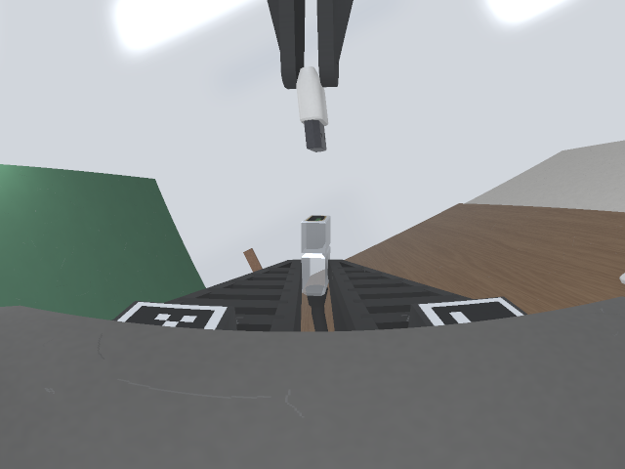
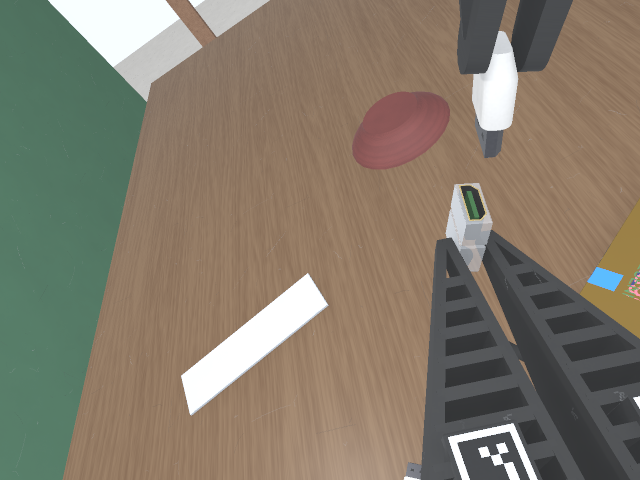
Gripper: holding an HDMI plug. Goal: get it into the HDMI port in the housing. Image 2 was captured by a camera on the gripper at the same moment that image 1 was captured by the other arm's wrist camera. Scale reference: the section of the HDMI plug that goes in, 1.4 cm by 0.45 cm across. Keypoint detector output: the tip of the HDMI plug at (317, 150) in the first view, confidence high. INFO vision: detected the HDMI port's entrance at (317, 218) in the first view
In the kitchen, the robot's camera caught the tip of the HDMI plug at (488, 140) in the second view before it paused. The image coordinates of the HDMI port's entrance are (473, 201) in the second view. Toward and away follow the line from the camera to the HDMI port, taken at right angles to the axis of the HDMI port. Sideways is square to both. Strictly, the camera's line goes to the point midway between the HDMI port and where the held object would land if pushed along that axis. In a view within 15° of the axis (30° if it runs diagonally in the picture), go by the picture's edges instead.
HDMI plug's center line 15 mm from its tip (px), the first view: (313, 106)
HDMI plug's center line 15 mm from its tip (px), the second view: (493, 91)
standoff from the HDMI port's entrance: 22.6 mm
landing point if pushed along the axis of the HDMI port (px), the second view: (473, 201)
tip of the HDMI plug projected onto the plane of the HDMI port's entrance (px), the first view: (317, 218)

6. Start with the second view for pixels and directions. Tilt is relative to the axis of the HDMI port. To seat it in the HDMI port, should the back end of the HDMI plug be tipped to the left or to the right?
right

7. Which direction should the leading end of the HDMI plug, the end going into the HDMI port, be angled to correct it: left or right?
left
